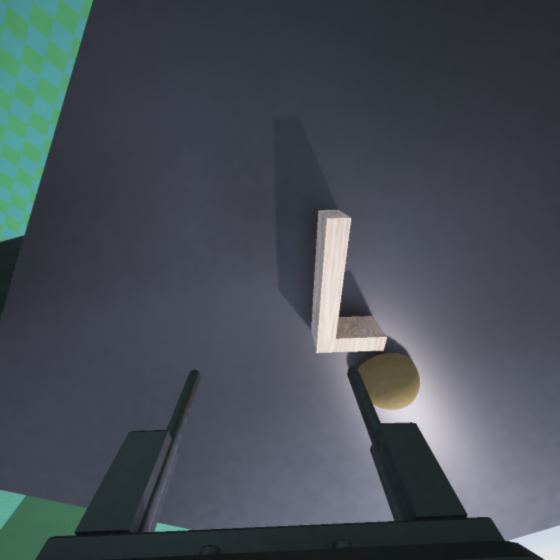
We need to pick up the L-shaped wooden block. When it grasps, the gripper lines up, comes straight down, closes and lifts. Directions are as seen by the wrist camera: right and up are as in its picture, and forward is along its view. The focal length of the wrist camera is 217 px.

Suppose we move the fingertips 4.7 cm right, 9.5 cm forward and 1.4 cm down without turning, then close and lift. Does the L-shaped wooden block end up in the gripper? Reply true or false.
false

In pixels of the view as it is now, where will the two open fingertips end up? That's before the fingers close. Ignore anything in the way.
[282, 347] and [364, 345]

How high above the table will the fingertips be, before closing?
1.5 cm
